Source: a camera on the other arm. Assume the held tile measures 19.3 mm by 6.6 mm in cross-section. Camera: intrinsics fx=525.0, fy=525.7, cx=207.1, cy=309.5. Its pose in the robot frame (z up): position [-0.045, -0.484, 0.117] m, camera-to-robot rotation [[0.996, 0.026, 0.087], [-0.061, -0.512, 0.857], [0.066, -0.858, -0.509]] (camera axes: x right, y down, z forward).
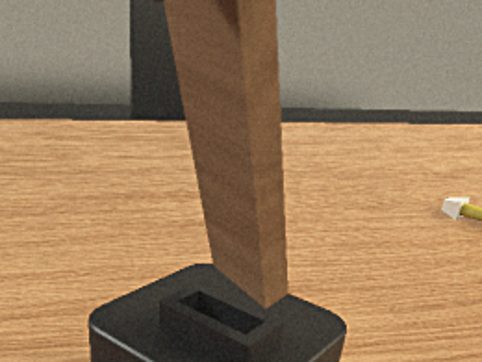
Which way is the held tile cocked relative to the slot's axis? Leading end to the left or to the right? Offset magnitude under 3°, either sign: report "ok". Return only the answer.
right
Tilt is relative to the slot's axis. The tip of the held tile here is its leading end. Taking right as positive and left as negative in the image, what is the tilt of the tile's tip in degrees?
10°
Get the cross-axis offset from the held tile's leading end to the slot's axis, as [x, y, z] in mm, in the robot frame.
[-6.0, -0.3, 0.0]
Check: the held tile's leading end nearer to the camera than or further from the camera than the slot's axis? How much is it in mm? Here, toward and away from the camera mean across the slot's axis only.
1.3 mm further
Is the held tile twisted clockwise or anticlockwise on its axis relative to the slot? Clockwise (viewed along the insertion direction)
clockwise
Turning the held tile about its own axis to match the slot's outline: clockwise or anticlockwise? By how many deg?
14° anticlockwise
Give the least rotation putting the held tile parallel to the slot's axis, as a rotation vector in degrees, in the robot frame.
[-17, 13, 0]
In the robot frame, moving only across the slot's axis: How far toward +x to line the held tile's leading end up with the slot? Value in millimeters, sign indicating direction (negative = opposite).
-6.0
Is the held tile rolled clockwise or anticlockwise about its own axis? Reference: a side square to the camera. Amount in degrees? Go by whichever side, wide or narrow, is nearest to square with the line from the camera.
35° anticlockwise
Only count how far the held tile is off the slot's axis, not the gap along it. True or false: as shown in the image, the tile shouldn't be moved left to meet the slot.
False
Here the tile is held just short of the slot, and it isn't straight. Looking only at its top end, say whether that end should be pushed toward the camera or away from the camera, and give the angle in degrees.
Away from the camera, 19°
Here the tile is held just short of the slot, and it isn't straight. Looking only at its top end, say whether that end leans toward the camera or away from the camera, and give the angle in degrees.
Toward the camera, 19°
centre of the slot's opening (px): (220, 311)
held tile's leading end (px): (249, 279)
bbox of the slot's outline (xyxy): [177, 290, 266, 334]
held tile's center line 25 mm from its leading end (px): (238, 190)
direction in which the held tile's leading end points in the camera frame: [0.14, 0.65, 0.74]
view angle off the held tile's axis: 45°
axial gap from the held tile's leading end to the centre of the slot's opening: 8.6 mm
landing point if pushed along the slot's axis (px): (245, 311)
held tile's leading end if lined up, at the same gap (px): (223, 279)
